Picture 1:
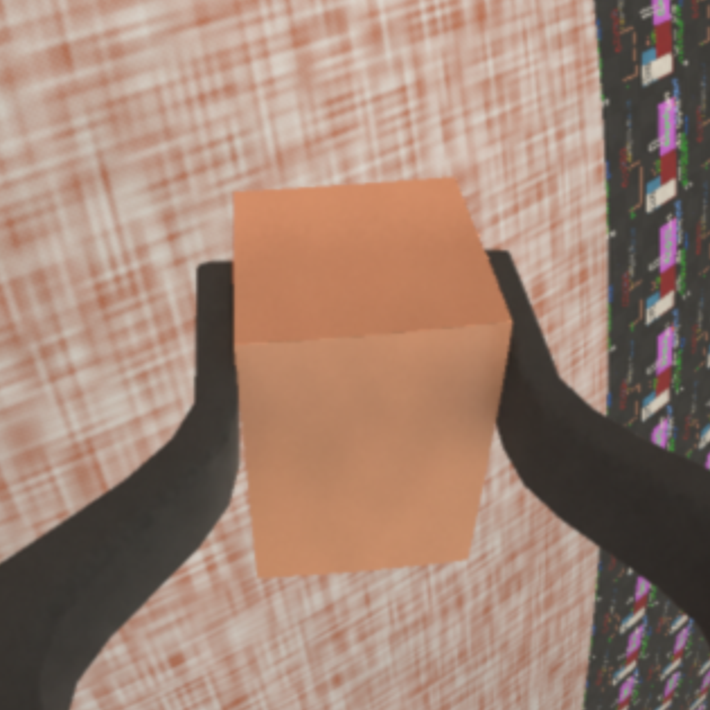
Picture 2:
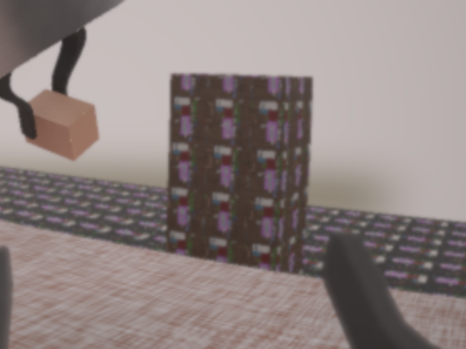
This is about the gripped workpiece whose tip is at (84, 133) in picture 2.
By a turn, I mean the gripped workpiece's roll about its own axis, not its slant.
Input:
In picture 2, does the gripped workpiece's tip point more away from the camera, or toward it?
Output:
toward
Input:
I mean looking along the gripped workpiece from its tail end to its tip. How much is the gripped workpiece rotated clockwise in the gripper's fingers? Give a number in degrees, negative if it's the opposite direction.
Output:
1
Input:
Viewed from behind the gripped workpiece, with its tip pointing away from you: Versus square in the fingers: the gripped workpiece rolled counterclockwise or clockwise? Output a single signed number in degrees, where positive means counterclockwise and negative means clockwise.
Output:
-1
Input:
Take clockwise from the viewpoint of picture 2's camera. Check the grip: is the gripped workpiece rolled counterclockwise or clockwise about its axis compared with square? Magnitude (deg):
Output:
counterclockwise, 1°
